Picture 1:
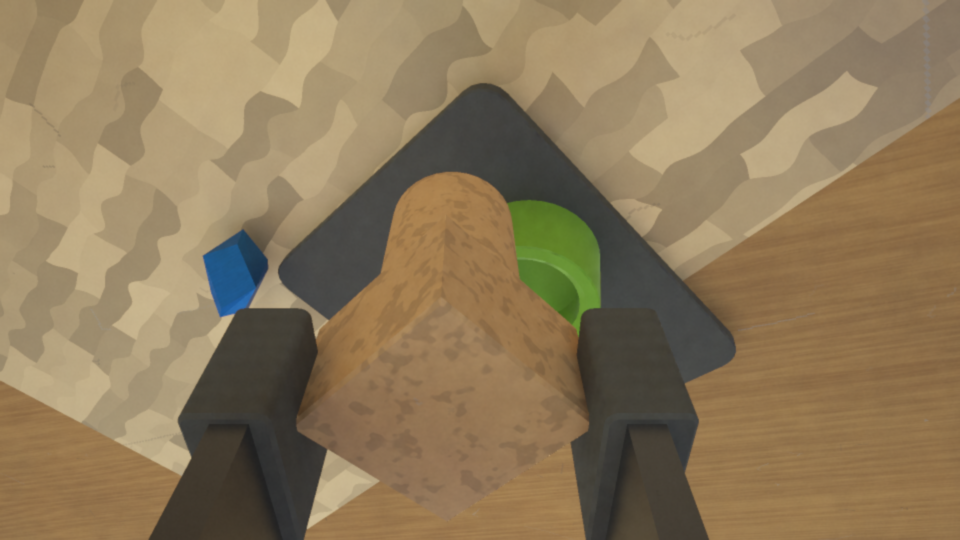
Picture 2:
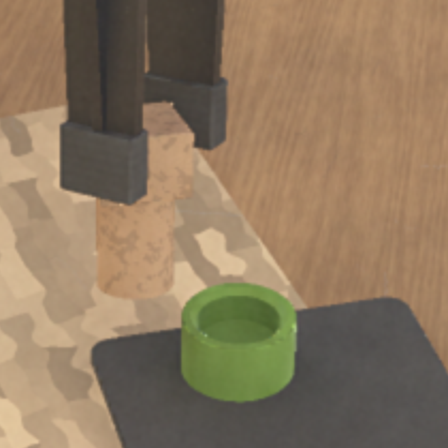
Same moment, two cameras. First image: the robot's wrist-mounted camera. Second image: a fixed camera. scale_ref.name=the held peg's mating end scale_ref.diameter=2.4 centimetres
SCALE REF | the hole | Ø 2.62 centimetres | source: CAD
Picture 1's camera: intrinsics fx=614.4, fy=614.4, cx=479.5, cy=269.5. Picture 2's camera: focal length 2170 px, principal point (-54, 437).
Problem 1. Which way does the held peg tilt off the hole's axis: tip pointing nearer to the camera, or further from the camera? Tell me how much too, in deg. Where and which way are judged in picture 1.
7° further
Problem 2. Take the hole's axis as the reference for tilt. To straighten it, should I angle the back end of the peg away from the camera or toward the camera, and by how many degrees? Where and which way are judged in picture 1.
Away from the camera, 7 degrees
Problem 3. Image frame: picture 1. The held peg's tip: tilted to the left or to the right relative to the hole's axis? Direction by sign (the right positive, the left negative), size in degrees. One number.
-9
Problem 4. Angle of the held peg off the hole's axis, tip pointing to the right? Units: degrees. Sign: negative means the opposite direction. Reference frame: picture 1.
-9
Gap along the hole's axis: 11 mm
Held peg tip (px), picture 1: (452, 227)
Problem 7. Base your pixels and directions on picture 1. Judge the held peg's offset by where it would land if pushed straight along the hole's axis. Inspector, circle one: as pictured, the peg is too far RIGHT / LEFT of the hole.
Left
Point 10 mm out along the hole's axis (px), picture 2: (239, 289)
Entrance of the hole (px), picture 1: (524, 307)
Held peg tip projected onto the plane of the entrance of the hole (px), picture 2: (135, 311)
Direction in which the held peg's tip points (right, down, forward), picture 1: [-0.02, -0.54, 0.84]
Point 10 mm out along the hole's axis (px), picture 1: (520, 336)
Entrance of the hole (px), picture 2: (238, 315)
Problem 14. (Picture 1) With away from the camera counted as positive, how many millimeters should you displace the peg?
26 mm
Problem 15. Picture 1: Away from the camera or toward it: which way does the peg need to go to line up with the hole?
away
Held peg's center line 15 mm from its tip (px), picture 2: (135, 238)
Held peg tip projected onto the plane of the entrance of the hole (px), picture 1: (462, 199)
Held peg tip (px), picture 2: (135, 283)
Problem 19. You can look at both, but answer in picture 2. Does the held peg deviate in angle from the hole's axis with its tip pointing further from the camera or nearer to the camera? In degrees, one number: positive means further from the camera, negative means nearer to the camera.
-11
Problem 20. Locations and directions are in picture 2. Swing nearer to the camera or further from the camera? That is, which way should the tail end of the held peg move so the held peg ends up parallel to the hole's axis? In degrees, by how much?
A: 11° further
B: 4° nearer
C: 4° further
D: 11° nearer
D
